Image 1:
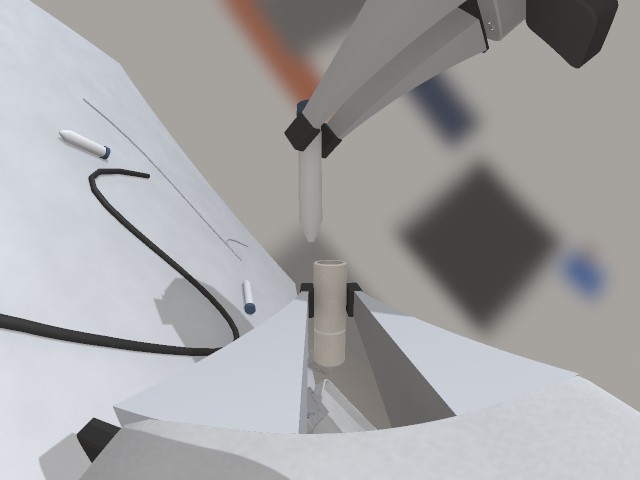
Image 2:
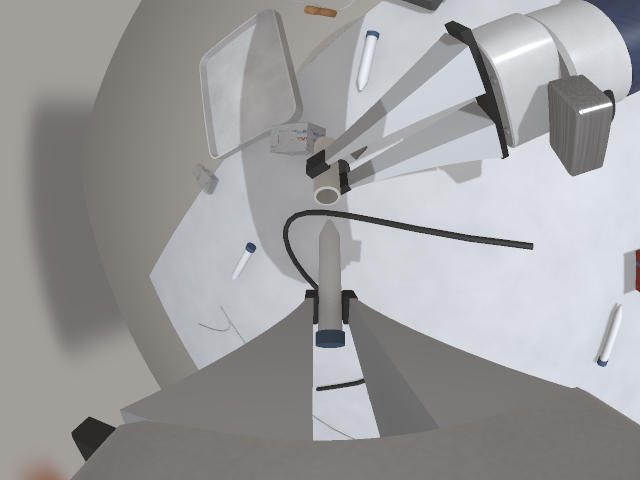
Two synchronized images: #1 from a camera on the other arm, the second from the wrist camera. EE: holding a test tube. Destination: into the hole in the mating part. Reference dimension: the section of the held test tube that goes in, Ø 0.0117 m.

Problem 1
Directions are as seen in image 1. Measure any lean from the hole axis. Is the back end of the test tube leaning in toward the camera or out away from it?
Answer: away

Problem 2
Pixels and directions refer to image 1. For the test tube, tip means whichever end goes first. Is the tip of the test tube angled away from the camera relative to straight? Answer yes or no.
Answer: no

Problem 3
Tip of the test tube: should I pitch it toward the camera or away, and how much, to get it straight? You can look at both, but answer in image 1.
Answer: Away, 2°

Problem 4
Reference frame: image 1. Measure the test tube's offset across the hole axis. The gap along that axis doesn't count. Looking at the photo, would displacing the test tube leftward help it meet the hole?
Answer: No

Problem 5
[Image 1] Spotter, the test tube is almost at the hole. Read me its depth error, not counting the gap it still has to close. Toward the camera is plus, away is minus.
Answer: -5.3 mm

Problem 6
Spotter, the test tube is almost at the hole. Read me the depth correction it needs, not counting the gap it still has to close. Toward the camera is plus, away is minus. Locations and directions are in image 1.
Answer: +5.3 mm
